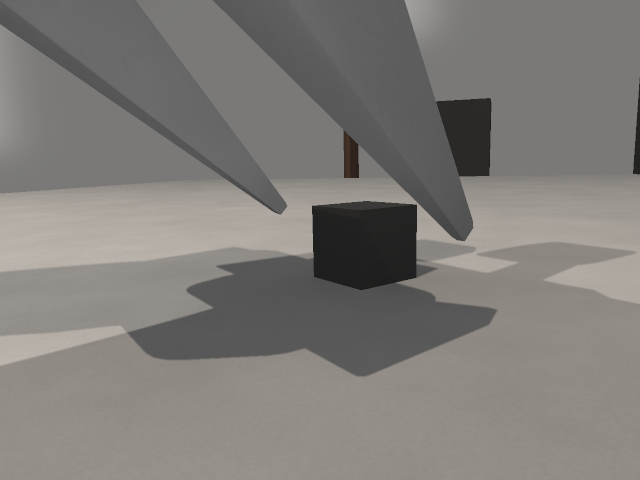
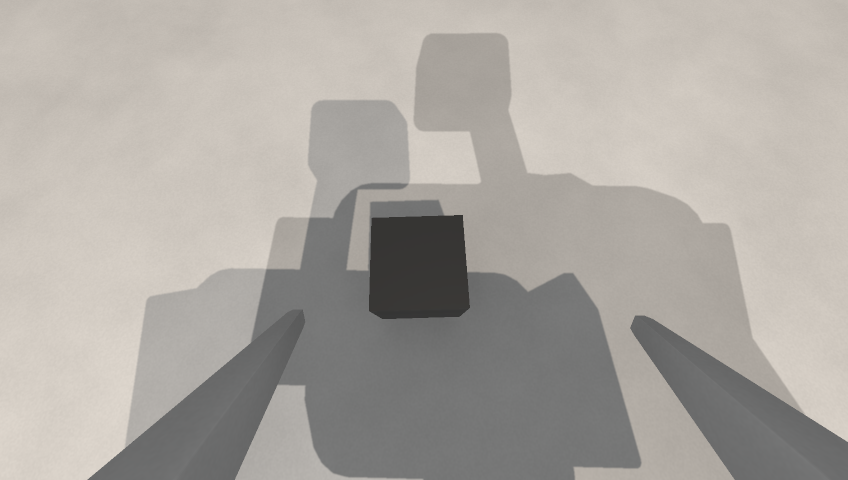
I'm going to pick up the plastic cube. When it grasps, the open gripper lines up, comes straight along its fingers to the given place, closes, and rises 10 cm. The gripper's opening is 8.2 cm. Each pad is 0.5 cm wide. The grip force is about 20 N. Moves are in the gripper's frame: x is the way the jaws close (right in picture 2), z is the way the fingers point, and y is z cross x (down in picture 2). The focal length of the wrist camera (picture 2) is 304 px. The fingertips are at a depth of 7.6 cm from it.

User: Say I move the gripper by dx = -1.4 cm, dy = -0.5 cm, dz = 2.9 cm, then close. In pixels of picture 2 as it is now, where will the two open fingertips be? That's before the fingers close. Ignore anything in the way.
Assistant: (292, 246) and (541, 250)

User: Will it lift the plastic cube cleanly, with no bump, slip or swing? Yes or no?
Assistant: Yes

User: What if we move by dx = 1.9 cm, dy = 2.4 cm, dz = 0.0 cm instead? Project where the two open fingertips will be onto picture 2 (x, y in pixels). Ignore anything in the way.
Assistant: (384, 383) and (674, 389)
